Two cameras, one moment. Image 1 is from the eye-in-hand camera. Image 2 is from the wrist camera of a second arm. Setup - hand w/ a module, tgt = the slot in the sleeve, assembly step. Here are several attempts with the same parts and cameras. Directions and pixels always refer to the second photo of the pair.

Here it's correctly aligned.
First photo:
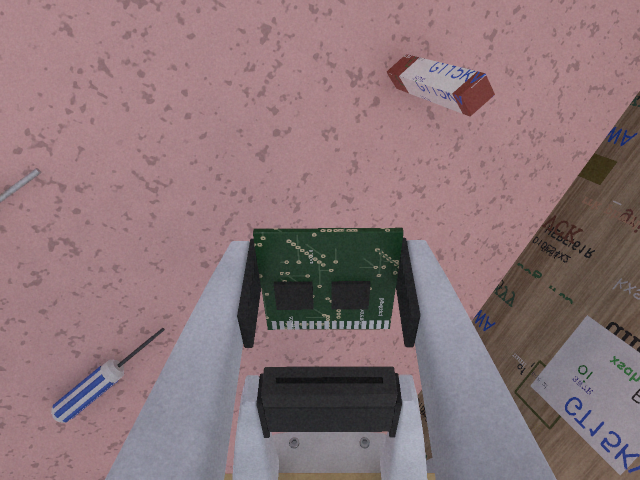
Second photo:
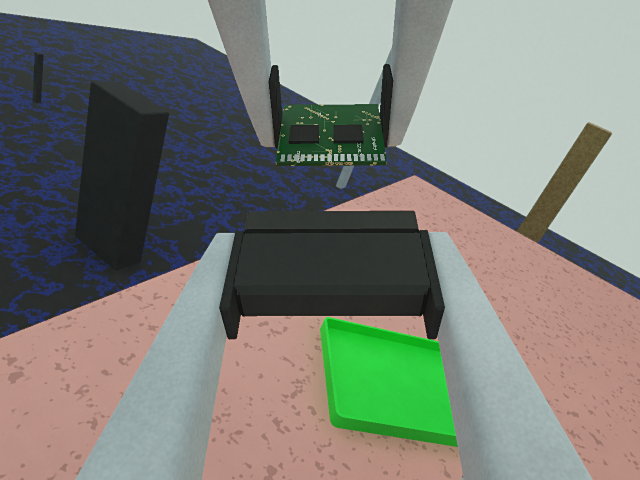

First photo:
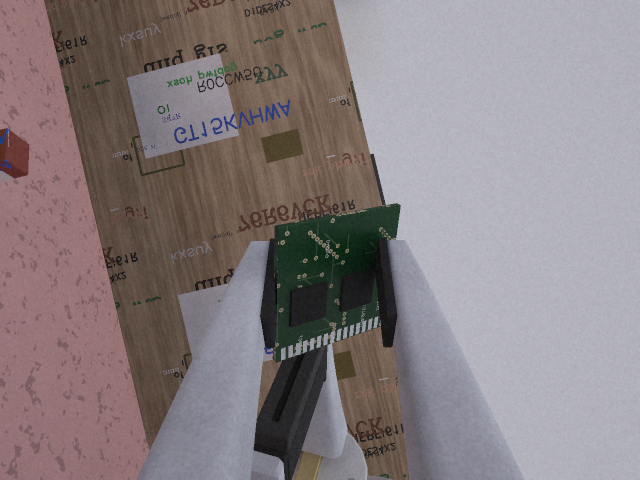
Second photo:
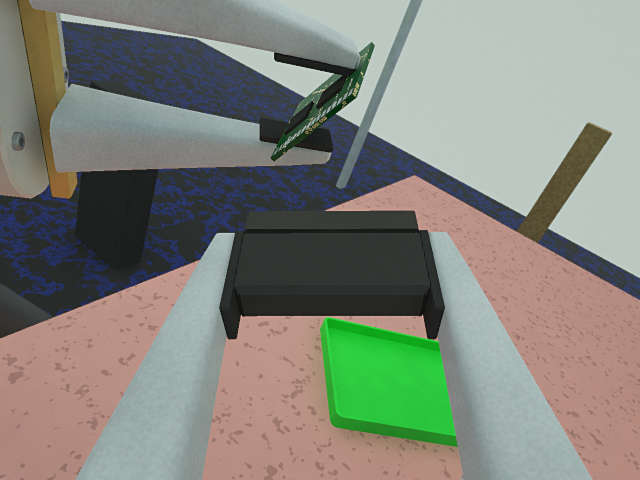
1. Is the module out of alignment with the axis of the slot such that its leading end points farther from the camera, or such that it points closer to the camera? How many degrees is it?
0°
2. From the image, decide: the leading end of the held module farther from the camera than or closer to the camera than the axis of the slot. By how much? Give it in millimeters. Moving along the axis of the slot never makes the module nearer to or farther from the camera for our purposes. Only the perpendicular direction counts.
closer, 13 mm
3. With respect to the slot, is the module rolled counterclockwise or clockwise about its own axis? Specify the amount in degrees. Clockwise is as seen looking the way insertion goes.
clockwise, 43°
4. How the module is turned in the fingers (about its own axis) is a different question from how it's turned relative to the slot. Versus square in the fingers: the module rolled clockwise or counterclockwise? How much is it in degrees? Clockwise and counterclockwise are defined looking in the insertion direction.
counterclockwise, 32°
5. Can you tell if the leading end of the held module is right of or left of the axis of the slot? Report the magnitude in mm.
left, 6 mm
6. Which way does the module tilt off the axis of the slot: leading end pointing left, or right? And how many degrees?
left, 12°
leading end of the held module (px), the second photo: (310, 130)
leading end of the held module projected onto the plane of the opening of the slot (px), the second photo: (306, 185)

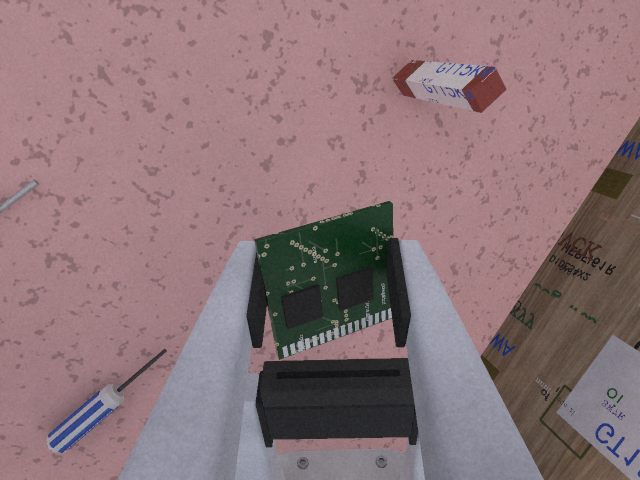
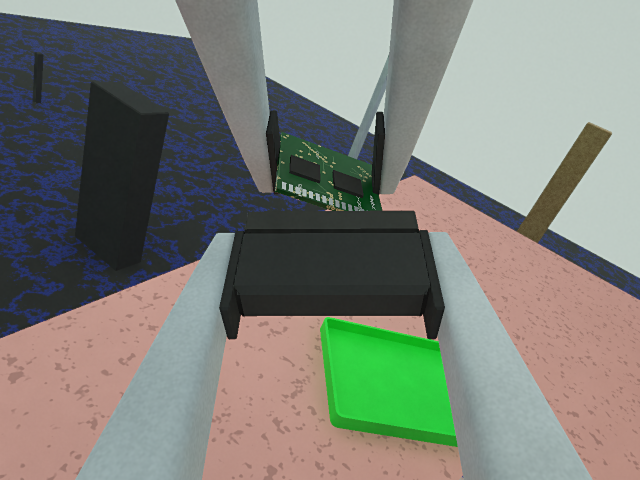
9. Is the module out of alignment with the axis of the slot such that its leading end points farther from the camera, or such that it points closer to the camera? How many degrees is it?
closer, 6°
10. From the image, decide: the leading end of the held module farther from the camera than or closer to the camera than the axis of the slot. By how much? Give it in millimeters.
farther, 4 mm
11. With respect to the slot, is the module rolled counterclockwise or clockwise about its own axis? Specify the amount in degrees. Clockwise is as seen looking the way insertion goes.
counterclockwise, 24°
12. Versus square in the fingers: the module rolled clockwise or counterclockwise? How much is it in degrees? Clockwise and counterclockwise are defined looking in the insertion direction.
counterclockwise, 23°
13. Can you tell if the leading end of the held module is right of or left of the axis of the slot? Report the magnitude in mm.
0 mm
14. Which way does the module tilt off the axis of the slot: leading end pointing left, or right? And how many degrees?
right, 3°
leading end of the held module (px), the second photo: (331, 208)
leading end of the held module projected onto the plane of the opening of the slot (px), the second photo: (332, 236)
